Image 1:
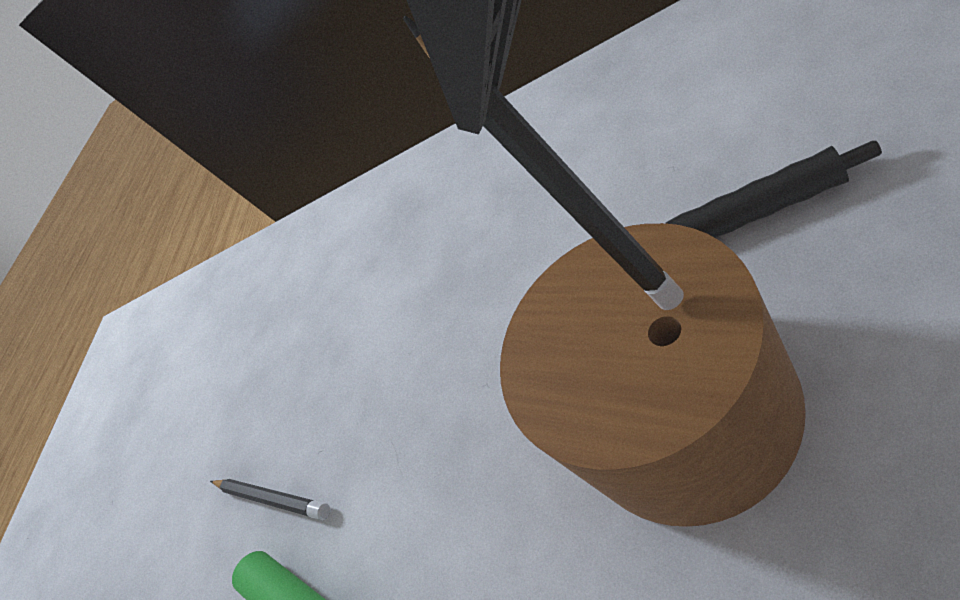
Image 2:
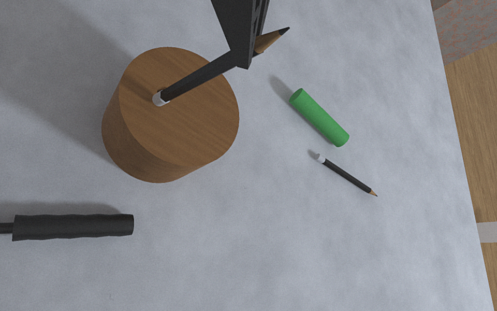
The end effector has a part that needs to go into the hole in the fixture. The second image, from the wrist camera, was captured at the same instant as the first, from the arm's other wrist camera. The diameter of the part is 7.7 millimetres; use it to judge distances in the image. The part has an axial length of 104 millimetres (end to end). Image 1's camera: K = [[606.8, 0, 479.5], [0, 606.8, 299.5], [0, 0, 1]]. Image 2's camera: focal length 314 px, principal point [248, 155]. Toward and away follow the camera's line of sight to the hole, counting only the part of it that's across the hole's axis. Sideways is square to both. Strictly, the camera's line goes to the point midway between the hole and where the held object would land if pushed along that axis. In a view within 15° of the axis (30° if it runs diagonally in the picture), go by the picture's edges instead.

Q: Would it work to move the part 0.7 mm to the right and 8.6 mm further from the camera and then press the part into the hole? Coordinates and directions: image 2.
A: No. Swing the part's tail end 11 deg to the left, pivoting on its leading end. Then make that move, and push it straight in.
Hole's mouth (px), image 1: [664, 331]
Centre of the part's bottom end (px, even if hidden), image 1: [672, 300]
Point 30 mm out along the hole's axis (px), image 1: [623, 274]
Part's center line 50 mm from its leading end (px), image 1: [568, 190]
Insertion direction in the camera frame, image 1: [0.54, 0.50, 0.67]
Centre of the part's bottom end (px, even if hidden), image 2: [157, 100]
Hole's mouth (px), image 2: [164, 93]
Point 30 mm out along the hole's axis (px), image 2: [182, 71]
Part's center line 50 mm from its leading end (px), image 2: [204, 74]
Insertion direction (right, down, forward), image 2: [-0.54, 0.24, 0.80]
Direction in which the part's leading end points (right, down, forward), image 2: [-0.67, 0.12, 0.74]
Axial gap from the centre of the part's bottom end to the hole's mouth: 2.9 mm
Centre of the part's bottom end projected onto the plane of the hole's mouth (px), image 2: [156, 102]
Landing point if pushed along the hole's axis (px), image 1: [675, 305]
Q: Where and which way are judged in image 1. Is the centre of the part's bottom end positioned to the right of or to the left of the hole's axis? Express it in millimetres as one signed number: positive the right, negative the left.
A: 6.7
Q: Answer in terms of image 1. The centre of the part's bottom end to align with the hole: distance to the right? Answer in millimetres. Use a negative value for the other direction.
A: -6.7
